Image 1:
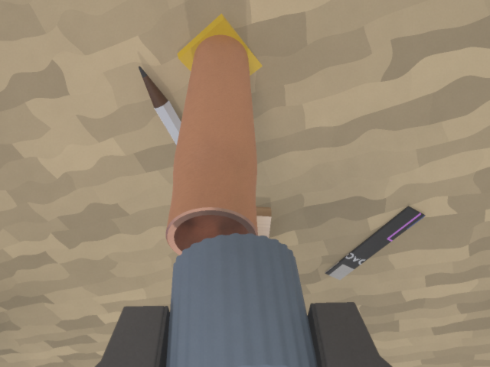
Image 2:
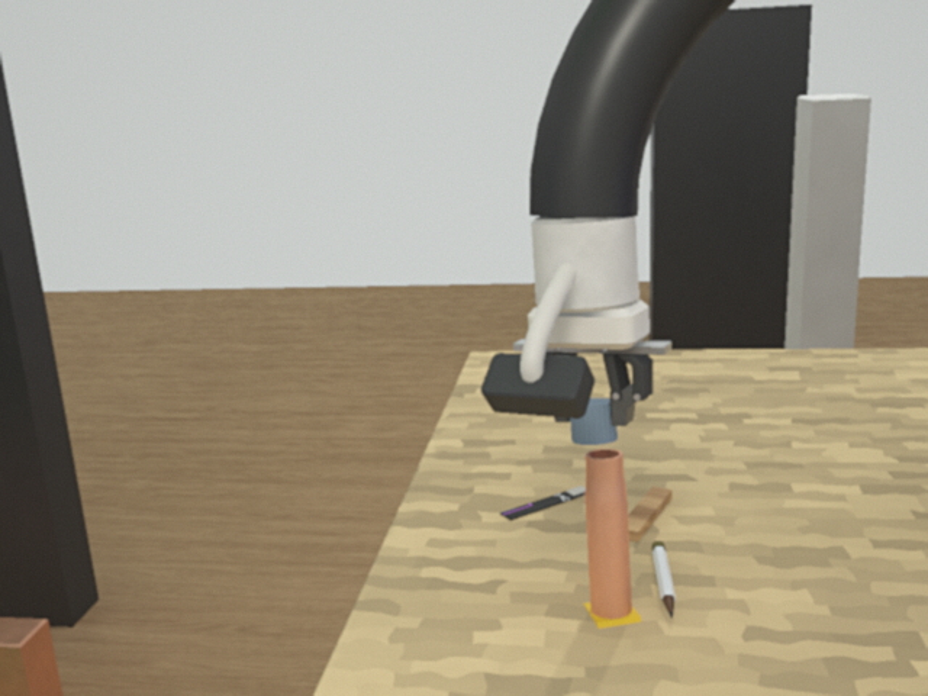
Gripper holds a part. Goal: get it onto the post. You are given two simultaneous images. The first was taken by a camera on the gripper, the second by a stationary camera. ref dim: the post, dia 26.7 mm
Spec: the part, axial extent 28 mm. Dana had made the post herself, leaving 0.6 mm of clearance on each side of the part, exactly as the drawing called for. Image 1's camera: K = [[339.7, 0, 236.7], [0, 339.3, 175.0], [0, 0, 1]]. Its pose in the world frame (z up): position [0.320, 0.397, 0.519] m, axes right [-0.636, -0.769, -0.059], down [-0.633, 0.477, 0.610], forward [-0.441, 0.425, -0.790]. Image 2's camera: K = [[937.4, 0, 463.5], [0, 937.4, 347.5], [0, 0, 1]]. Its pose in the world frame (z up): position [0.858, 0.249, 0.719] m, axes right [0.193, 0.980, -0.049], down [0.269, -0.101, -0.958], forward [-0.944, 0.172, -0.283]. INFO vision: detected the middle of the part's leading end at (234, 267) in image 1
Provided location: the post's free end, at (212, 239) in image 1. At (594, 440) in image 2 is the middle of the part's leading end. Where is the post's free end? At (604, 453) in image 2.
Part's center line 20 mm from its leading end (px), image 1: (240, 347)
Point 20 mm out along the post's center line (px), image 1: (208, 306)
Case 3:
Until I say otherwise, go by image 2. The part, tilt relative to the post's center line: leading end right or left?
Right
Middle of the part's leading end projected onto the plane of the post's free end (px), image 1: (234, 238)
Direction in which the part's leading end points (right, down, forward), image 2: [0.09, 0.99, 0.10]
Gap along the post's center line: 10 mm
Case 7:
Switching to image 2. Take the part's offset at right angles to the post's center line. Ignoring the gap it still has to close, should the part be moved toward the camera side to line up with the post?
Yes
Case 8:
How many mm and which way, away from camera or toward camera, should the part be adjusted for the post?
2 mm toward the camera.
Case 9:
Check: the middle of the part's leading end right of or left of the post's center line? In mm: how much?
Left, 6 mm
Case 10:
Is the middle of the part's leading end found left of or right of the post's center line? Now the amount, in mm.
Left, 6 mm
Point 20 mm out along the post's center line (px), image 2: (602, 426)
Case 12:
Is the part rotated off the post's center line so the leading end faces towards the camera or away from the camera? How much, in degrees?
Towards, 4°
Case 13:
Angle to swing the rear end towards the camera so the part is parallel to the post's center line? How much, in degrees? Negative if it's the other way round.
4
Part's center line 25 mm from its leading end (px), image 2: (592, 405)
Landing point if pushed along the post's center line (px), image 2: (595, 453)
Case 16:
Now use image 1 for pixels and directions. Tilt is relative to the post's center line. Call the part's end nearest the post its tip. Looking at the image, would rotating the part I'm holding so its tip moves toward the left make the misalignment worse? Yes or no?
Yes
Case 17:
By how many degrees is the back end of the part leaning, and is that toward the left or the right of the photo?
3°, toward the right.
